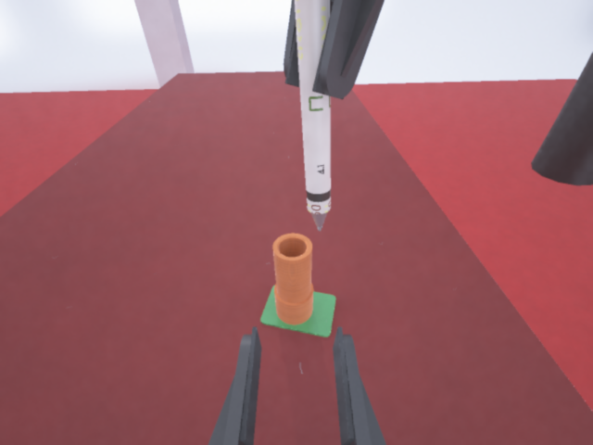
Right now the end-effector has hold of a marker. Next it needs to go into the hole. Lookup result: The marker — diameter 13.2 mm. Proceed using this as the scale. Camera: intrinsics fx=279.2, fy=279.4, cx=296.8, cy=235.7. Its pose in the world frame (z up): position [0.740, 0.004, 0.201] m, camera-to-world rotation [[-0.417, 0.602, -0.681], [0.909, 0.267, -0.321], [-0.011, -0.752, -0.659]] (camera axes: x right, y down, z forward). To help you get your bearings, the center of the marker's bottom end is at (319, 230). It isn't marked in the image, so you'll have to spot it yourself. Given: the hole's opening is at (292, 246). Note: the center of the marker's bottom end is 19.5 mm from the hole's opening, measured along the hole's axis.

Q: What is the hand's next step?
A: Tilt the marker's upper end 4° right and 4° towards the camera, pivoting on its lower end. Shift the marker 17.0 mm left and 6.7 mm away from the camera. Then slide it straight in.
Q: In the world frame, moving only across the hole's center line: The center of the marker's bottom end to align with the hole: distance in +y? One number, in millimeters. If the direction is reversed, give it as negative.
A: -18.3
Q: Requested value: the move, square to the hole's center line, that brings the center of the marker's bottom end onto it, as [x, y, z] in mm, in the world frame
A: [0.5, -18.3, 0.0]
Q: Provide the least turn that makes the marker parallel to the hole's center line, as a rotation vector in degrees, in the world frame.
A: [-5, 3, 0]
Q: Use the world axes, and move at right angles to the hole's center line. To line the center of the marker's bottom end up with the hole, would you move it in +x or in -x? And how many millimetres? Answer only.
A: +x, 0.5 mm
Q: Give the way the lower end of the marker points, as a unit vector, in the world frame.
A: [0.05, 0.09, -0.99]
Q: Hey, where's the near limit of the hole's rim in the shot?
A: (291, 256)
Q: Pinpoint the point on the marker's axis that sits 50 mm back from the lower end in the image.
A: (317, 148)
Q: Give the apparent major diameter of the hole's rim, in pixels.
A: 28 px
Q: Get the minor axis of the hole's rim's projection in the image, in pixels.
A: 19 px
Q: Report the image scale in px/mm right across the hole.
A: 1.5
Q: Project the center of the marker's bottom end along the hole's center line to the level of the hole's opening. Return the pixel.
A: (318, 253)
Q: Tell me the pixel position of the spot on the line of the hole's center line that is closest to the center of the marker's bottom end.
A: (291, 223)
